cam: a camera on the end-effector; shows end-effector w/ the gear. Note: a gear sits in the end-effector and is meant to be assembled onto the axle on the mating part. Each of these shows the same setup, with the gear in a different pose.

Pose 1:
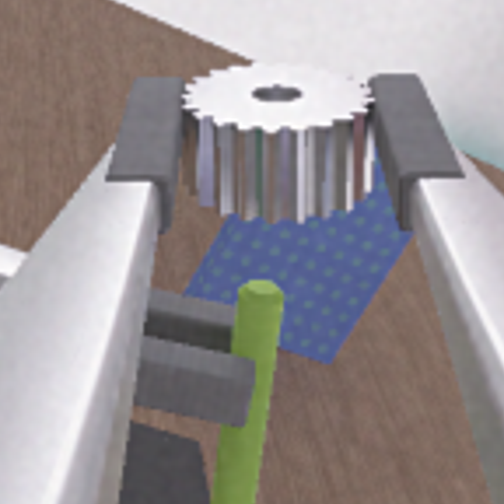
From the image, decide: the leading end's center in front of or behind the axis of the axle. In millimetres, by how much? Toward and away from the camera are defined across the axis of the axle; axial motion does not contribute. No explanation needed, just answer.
0 mm

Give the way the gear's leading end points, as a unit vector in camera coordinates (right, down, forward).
[0.02, 0.95, 0.31]

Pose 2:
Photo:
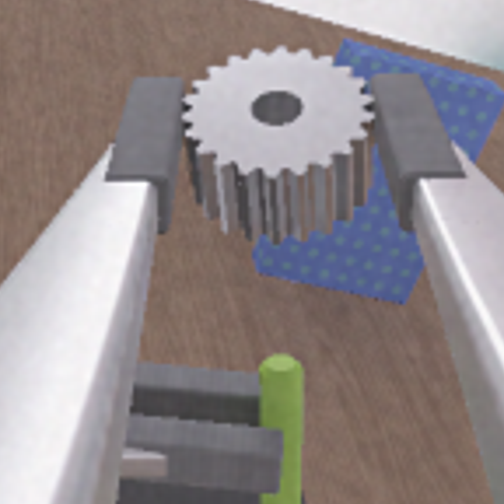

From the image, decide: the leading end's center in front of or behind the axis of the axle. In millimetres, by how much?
6 mm in front

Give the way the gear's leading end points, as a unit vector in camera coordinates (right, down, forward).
[0.08, 0.78, 0.62]

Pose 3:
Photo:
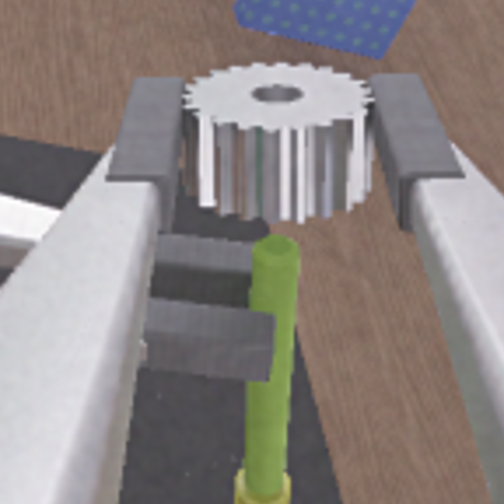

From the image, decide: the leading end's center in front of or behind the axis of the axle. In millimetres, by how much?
4 mm behind

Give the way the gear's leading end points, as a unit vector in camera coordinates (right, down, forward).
[0.02, 0.95, 0.31]

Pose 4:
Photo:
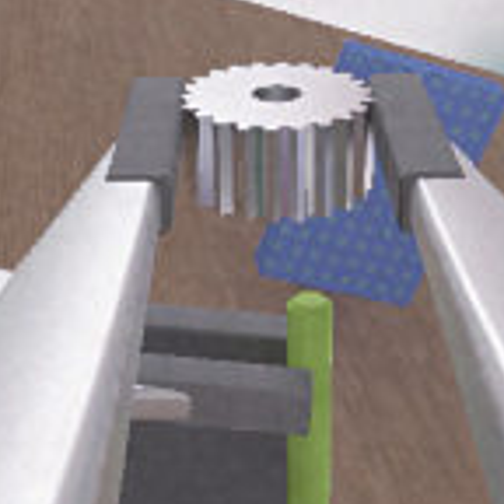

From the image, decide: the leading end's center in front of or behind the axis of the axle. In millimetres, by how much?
5 mm in front

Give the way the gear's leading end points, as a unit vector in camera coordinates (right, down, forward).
[0.03, 0.95, 0.31]

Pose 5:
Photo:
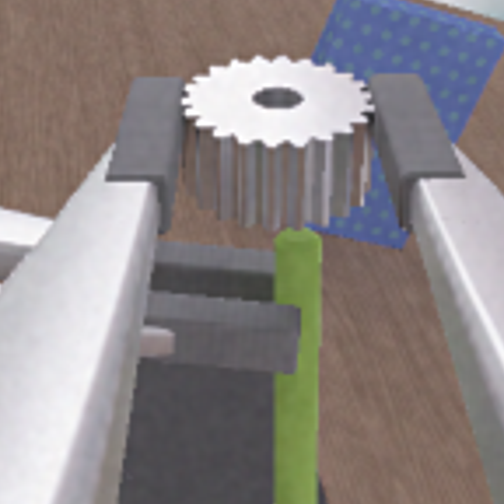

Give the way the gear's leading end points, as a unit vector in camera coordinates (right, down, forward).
[0.01, 0.91, 0.42]

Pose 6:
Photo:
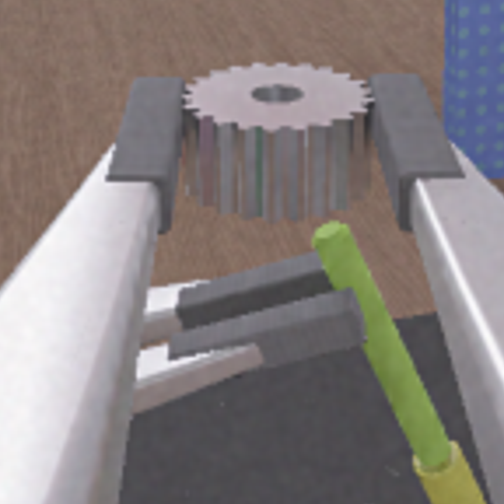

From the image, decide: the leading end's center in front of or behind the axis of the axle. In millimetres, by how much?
32 mm in front

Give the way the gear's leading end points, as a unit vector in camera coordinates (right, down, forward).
[0.02, 0.95, 0.31]

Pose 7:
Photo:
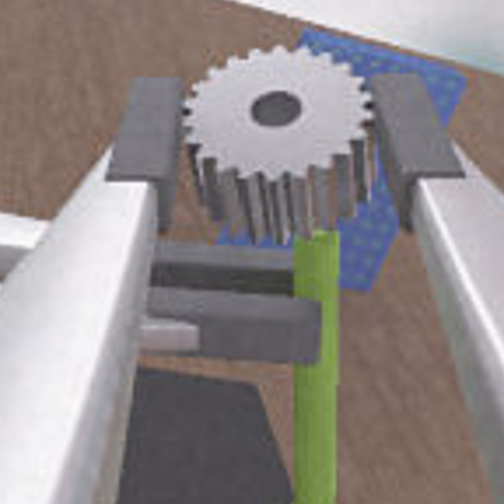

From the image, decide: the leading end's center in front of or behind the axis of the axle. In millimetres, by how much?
1 mm in front

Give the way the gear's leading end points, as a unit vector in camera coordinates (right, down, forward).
[0.13, 0.75, 0.65]

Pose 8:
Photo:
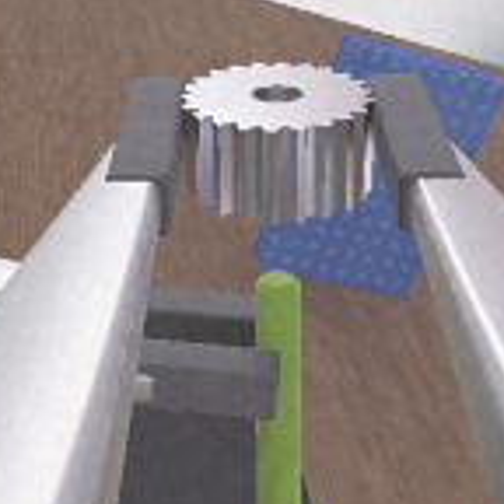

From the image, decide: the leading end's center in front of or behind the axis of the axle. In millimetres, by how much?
0 mm

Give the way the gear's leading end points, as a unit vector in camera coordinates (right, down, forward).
[0.02, 0.95, 0.31]
